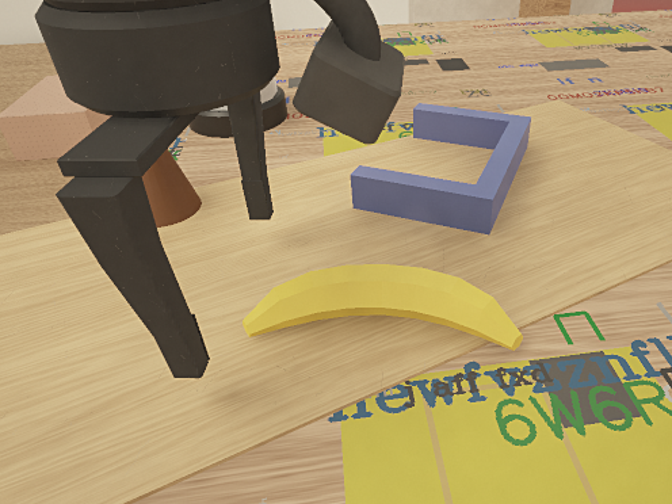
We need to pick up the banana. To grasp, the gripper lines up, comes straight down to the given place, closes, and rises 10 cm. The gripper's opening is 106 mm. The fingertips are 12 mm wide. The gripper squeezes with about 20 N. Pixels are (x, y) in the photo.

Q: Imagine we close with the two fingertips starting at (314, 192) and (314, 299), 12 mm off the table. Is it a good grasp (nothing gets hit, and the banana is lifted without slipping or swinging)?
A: No
